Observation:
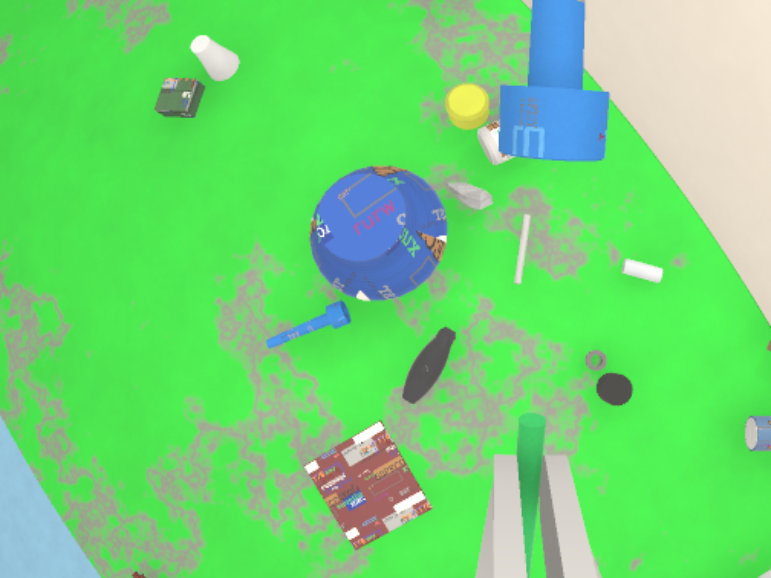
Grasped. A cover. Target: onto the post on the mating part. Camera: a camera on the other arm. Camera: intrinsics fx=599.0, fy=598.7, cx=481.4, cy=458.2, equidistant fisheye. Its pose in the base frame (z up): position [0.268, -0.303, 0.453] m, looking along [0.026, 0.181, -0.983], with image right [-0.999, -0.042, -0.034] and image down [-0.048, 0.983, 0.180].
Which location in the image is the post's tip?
(532, 419)

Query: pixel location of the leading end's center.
(551, 154)

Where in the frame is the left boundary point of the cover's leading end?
(498, 151)

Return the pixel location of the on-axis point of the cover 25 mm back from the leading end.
(558, 11)

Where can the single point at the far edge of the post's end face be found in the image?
(533, 412)

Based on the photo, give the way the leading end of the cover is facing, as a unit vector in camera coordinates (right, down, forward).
[-0.02, 0.81, 0.58]

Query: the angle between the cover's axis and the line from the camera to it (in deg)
84°

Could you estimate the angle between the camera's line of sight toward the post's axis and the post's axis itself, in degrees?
58°

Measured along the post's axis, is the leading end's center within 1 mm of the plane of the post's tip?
No

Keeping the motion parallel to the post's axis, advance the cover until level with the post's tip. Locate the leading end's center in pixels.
(531, 434)

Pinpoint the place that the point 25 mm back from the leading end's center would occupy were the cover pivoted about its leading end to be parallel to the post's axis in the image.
(558, 11)

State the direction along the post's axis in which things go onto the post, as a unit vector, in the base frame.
[0.00, 0.91, -0.42]

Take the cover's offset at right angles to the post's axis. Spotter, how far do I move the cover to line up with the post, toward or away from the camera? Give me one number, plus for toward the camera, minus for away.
-6 mm

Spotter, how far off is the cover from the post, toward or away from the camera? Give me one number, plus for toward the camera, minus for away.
+6 mm

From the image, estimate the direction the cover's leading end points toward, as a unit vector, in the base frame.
[0.00, 0.90, -0.43]

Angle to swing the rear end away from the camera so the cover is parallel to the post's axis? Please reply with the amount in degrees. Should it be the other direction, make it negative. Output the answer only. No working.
0

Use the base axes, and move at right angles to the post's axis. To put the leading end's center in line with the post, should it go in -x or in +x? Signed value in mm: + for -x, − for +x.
0

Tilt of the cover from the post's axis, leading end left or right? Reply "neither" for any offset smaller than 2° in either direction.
neither
